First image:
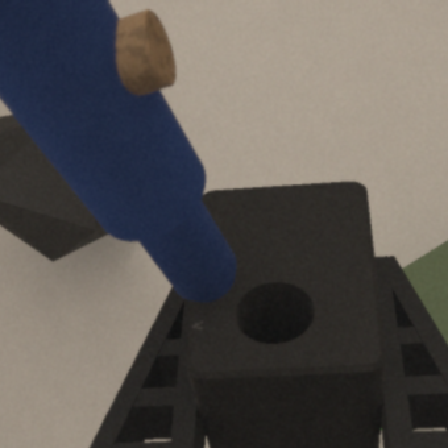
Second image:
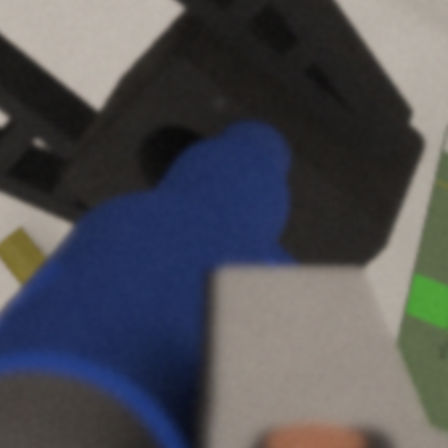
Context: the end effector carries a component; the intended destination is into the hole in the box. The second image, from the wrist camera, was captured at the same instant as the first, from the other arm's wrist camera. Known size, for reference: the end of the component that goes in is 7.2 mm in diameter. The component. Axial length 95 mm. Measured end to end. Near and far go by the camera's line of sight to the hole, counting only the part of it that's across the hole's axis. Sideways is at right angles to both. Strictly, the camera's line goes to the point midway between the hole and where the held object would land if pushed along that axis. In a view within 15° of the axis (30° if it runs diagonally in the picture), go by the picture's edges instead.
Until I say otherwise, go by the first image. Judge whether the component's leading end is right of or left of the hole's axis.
Left
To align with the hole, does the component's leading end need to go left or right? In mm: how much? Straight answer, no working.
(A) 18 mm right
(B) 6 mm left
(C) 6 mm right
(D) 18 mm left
C
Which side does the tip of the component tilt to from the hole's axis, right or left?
Right
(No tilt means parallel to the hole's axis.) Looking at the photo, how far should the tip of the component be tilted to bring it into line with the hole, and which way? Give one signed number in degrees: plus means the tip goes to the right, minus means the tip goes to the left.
-15°
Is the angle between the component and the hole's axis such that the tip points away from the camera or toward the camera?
Away
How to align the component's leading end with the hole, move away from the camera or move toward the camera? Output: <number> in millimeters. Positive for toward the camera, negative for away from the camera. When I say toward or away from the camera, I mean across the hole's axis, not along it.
5
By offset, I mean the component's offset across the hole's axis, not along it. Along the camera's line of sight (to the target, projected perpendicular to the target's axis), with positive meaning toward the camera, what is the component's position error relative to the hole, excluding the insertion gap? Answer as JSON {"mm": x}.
{"mm": -5}
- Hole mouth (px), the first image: [274, 312]
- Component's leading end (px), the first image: [210, 280]
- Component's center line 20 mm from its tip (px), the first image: [121, 150]
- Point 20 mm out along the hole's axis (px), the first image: [257, 159]
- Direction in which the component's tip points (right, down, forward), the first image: [0.34, 0.48, 0.81]
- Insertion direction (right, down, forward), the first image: [0.10, 0.59, 0.80]
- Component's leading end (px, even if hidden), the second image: [253, 154]
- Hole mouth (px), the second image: [178, 163]
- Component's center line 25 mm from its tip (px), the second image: [203, 237]
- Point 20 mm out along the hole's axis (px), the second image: [114, 278]
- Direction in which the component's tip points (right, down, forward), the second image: [0.17, -0.36, 0.92]
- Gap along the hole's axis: 1 mm
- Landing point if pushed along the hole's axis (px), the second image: [255, 149]
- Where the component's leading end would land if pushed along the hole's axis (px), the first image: [211, 285]
